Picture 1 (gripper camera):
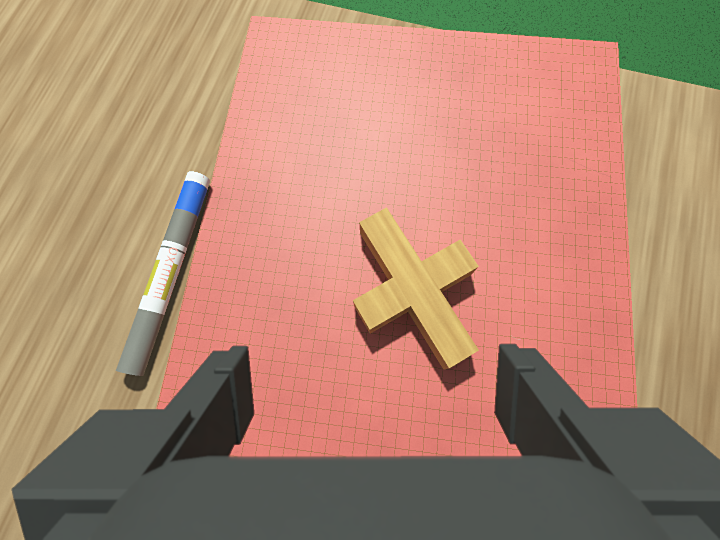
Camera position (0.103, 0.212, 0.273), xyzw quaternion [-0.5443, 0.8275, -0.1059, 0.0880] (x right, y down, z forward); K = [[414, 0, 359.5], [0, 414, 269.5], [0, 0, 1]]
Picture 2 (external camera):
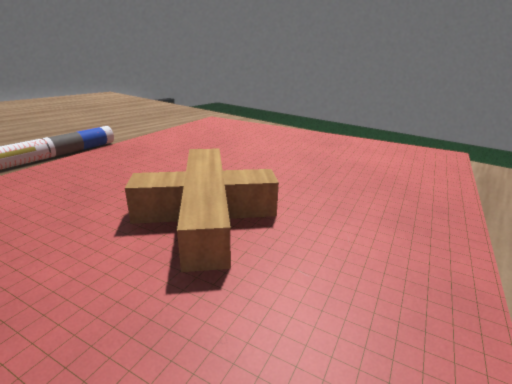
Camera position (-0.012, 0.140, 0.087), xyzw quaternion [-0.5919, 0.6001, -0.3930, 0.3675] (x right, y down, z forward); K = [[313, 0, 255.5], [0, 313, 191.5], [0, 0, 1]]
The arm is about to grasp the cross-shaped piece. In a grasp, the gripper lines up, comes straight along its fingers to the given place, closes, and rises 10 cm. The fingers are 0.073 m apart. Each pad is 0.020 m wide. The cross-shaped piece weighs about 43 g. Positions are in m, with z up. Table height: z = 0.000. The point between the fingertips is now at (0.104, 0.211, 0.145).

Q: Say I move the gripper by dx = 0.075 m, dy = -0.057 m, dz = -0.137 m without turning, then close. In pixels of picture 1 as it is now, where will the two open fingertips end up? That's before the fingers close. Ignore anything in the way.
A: (352, 244) and (460, 242)

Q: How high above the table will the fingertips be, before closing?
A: 0.008 m

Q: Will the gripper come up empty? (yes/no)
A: yes

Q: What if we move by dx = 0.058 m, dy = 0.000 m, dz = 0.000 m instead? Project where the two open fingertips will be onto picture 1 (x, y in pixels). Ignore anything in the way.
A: (197, 218) and (414, 214)

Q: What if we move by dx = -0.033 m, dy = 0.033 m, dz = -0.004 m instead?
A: (185, 537) and (444, 539)

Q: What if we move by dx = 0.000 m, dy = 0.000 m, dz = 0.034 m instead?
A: (208, 378) and (540, 376)

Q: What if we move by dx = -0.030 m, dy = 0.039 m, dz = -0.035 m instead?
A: (204, 505) and (409, 505)

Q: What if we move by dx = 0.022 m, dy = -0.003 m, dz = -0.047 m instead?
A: (273, 330) and (445, 328)

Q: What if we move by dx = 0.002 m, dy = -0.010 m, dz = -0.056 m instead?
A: (307, 369) and (476, 368)

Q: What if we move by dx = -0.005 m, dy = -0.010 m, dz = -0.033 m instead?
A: (304, 384) and (500, 383)

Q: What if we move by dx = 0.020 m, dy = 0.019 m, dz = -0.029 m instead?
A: (210, 351) and (403, 350)
